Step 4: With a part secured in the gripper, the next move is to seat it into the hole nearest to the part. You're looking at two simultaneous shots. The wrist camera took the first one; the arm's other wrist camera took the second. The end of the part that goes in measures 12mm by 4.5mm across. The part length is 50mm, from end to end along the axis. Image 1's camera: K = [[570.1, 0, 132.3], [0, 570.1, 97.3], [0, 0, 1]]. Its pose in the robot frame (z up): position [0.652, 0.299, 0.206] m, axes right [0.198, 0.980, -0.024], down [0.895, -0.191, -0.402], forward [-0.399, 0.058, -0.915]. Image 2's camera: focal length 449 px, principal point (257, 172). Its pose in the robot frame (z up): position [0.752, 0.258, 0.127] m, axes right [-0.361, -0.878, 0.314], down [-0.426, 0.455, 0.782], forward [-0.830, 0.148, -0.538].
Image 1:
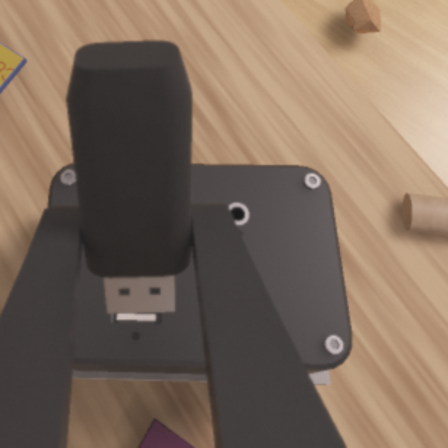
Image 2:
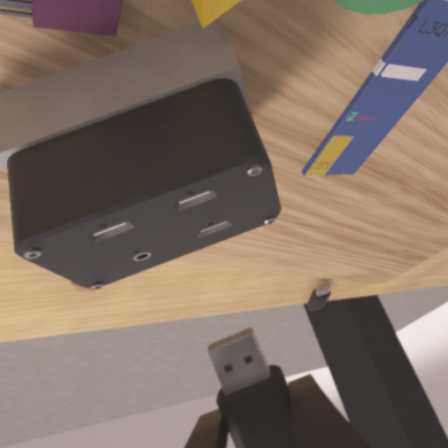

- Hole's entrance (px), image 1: (136, 312)
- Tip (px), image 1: (140, 303)
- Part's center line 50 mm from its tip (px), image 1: (127, 55)
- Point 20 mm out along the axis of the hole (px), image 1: (134, 299)
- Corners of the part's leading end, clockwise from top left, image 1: (108, 293), (173, 292), (174, 312), (107, 314)
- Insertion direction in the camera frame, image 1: [0.02, 0.48, 0.88]
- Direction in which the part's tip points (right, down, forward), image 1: [0.04, 0.86, 0.52]
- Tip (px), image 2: (229, 339)
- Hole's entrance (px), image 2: (195, 200)
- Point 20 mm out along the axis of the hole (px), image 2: (214, 261)
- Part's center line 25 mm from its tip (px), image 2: (268, 429)
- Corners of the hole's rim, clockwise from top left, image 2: (173, 204), (213, 189), (217, 196), (178, 211)
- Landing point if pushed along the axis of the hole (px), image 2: (187, 196)
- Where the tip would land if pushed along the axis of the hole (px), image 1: (142, 330)

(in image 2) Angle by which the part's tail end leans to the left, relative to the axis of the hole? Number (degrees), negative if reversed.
-6

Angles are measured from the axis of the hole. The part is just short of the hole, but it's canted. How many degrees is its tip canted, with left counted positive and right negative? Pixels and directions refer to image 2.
+6°

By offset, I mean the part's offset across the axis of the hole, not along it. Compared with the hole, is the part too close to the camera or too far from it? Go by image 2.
Too close

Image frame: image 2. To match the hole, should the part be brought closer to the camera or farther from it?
Farther

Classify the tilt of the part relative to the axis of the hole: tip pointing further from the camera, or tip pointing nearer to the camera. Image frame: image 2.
Nearer

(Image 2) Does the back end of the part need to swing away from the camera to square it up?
No

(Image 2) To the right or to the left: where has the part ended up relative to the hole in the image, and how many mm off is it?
To the left, 2.1 mm

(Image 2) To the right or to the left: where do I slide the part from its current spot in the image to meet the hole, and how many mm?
To the right, 2.1 mm

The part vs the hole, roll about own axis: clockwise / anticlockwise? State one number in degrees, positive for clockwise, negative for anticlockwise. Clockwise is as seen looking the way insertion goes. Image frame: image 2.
-2

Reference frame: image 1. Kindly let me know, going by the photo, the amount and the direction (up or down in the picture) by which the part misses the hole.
Down, 4.1 mm

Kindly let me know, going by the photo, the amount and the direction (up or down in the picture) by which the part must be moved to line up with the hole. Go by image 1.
Up, 4.1 mm
